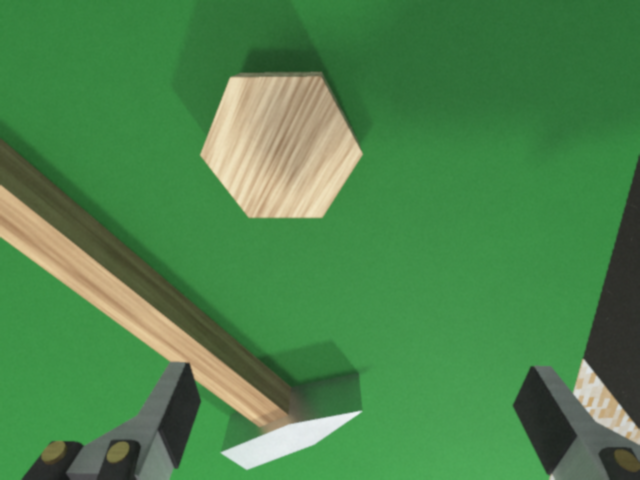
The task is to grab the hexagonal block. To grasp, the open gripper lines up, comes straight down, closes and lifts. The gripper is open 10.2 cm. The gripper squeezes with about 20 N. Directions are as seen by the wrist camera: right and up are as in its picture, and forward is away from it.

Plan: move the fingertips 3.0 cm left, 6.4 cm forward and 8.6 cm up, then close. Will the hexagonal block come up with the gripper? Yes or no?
Yes
